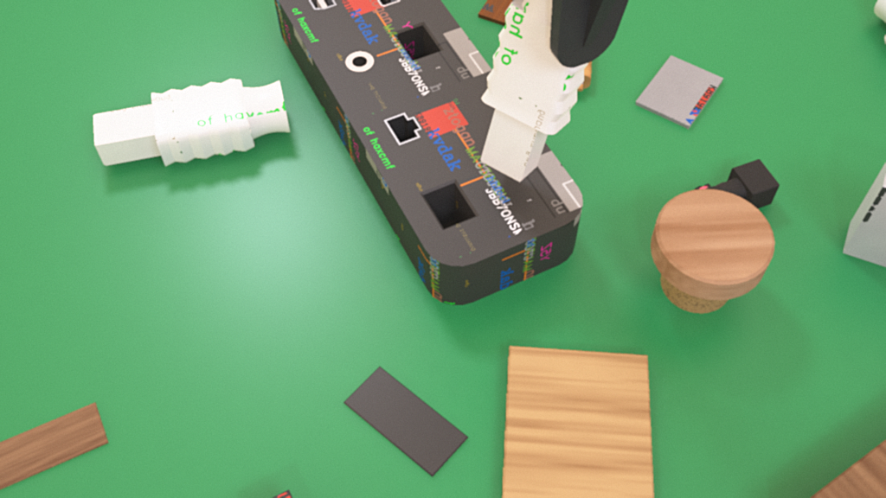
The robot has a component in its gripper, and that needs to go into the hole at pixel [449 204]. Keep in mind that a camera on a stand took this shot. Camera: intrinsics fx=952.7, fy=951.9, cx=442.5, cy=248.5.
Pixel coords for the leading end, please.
(508,164)

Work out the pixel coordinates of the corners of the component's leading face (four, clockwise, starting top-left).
(481,161), (497,148), (534,168), (519,181)

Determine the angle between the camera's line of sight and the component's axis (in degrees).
57°

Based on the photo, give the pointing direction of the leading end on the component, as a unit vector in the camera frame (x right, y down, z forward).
[-0.21, 0.75, 0.63]

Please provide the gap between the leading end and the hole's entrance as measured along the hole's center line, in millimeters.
9 mm

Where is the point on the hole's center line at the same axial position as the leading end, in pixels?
(449,187)

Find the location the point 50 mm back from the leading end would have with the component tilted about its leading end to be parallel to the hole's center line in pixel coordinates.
(516,58)

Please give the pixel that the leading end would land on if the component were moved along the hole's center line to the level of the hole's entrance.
(507,181)

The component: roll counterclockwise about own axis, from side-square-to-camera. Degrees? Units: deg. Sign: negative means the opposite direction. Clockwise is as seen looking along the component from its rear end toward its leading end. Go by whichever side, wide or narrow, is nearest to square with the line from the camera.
-19

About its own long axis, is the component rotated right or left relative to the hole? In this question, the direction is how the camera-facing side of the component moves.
right

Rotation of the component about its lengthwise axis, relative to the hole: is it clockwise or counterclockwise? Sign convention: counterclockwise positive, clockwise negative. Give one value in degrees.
30

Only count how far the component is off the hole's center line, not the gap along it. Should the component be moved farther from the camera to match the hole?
No

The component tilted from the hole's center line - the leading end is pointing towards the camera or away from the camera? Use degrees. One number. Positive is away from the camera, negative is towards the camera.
-16

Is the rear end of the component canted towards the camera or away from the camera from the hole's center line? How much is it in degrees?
away, 16°

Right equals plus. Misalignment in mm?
20 mm

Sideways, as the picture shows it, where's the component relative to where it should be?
Too far right

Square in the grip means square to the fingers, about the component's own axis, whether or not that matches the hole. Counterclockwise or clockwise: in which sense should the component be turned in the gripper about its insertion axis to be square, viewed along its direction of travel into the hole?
Clockwise

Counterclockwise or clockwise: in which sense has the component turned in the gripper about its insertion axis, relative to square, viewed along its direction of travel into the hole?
Counterclockwise
